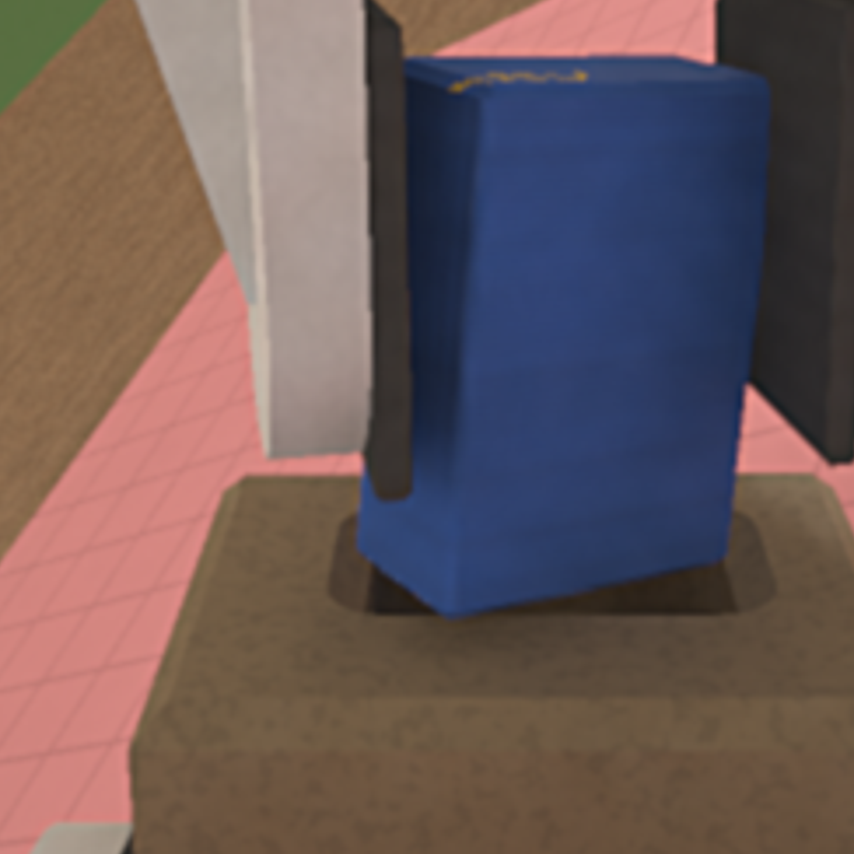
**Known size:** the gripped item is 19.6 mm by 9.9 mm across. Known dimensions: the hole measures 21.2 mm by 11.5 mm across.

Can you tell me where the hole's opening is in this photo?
[549, 555]

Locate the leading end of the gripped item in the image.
[543, 561]

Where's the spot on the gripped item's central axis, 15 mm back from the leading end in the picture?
[568, 305]

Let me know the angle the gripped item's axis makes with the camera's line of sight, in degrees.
66.9°

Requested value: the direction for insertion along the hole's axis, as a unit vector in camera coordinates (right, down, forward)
[0.01, 0.97, 0.26]

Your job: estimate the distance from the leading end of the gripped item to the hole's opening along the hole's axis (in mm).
1.1 mm

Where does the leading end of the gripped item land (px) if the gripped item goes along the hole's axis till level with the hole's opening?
[543, 579]

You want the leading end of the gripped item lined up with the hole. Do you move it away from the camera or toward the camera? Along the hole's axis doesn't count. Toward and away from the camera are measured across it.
Away

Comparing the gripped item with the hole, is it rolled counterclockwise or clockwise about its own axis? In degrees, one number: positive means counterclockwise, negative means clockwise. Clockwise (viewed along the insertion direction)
34.1

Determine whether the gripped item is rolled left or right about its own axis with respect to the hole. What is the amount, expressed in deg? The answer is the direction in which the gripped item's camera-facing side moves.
Right, 34.1°

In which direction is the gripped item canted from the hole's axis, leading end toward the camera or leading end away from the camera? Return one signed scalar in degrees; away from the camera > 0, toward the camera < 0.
-1.6

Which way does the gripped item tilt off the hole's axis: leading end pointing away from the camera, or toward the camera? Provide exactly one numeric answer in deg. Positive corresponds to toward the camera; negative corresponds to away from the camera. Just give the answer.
1.6

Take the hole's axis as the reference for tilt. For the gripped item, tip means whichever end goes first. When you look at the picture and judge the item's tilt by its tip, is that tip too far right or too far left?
The tip is too far left.

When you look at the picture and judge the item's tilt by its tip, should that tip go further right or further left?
The tip should go further right.

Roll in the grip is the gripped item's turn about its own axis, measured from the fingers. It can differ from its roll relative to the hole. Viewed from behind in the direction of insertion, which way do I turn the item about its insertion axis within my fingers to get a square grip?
Clockwise

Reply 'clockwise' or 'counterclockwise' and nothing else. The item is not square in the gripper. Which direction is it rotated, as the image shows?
counterclockwise
